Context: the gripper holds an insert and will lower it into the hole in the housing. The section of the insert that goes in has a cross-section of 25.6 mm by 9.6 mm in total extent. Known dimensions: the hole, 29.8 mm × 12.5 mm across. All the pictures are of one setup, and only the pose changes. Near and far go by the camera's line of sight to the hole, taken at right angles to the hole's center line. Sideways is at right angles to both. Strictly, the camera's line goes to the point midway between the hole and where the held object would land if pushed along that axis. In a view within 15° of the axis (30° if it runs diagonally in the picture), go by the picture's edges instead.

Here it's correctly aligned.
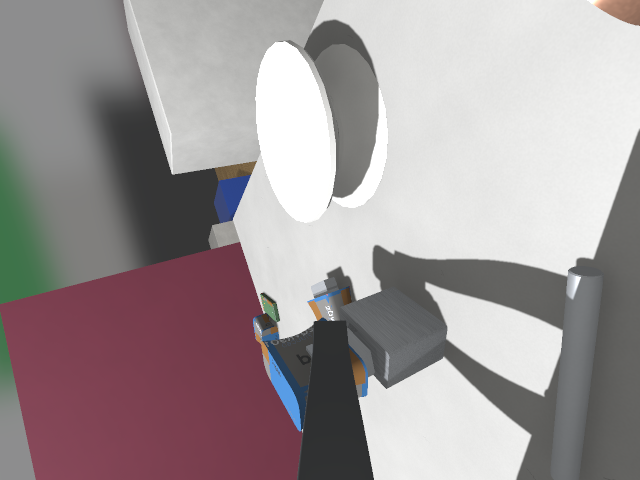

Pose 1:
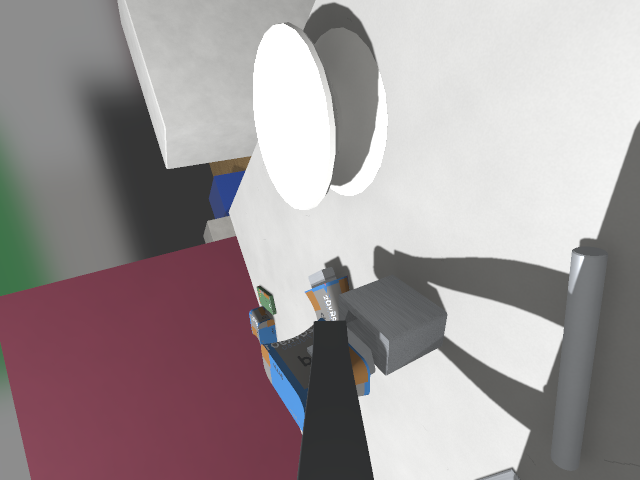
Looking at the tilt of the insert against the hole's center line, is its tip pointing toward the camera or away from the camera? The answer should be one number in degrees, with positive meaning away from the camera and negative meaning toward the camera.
1
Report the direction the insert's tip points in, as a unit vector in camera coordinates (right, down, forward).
[0.84, -0.28, 0.46]
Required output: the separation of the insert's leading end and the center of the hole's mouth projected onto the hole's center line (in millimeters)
1.9 mm

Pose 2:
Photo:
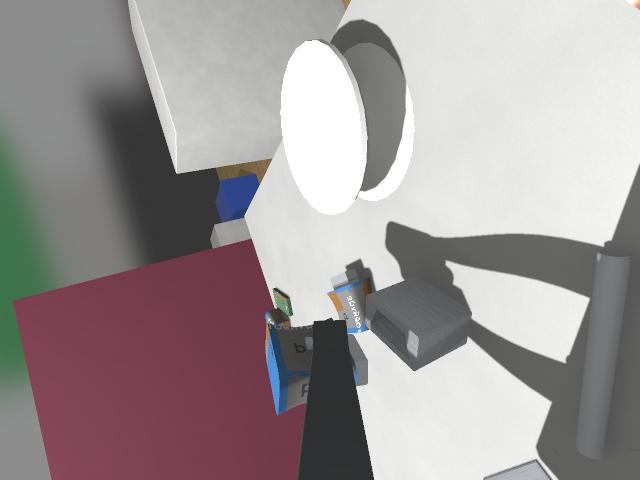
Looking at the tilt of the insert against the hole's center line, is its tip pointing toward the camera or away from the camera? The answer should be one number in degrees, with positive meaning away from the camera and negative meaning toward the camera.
-3
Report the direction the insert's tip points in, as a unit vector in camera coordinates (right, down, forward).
[0.96, -0.02, 0.28]
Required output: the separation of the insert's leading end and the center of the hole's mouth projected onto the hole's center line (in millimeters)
19.9 mm
